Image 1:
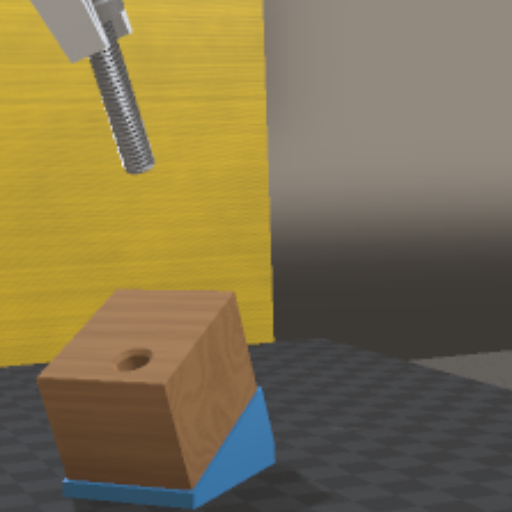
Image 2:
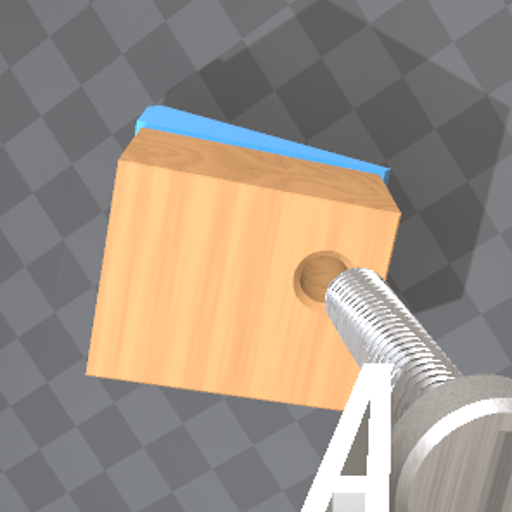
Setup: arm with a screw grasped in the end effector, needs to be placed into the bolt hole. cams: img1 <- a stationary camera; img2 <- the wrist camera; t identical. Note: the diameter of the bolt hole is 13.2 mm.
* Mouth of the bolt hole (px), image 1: [132, 359]
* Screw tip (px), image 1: [140, 166]
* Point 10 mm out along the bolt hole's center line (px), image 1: [126, 338]
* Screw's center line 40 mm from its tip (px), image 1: [110, 70]
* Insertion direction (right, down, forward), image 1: [0.20, 0.89, 0.40]
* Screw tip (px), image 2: [356, 297]
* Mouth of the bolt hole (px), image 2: [325, 281]
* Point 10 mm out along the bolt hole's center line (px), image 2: [328, 293]
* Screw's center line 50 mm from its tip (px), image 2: [441, 418]
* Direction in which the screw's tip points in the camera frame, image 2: [-0.31, -0.30, 0.90]
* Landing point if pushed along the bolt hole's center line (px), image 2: [326, 194]
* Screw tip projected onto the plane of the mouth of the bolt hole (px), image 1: [188, 355]
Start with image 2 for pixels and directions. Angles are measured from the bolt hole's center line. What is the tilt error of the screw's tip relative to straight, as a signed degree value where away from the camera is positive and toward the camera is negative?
-2°
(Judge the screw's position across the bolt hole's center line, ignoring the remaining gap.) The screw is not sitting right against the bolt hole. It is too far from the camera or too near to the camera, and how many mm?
Too near to the camera, by 23 mm.
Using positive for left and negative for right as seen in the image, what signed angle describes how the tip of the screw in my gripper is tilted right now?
7°
